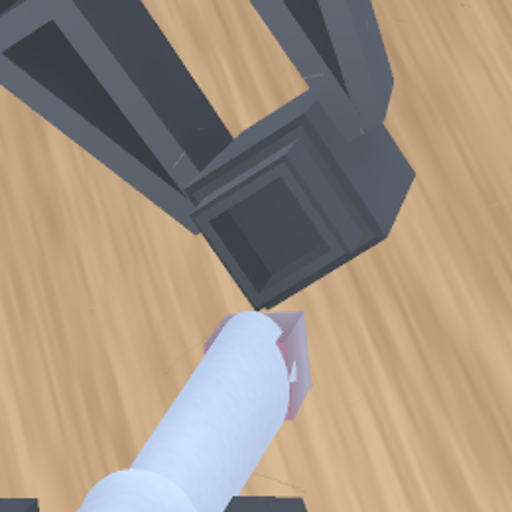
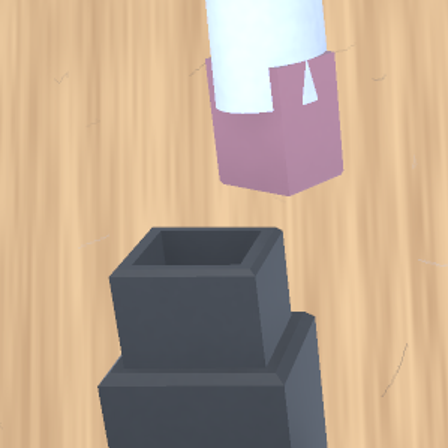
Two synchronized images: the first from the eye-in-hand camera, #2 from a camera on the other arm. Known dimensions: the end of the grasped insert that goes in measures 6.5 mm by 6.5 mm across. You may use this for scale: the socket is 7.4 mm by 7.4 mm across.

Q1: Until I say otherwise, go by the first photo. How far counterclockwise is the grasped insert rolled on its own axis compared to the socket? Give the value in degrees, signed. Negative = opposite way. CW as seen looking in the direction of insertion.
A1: -29

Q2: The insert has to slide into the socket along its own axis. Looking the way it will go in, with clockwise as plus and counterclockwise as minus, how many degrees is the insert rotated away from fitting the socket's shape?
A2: +29°

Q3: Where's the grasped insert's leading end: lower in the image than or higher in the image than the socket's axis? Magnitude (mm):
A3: 9.1 mm lower

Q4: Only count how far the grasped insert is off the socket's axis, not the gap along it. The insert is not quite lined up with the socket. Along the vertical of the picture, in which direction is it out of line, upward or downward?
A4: Downward
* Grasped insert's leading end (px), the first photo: [270, 349]
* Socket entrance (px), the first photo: [269, 235]
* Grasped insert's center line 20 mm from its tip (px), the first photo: [218, 429]
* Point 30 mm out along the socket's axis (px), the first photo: [192, 344]
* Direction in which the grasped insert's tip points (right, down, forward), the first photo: [0.04, -0.34, 0.94]
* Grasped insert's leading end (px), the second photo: [282, 179]
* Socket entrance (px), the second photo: [199, 247]
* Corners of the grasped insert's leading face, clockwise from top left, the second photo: [220, 184], [276, 162], [343, 174], [289, 197]
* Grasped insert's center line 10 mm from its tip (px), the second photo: [269, 43]
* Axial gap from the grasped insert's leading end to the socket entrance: 2.7 mm
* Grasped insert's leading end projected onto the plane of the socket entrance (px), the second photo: [286, 213]
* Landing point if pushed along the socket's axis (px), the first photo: [275, 339]

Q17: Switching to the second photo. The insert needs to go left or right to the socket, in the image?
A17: Left

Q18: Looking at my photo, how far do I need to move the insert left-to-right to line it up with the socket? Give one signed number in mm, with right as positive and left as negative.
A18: -6.5 mm
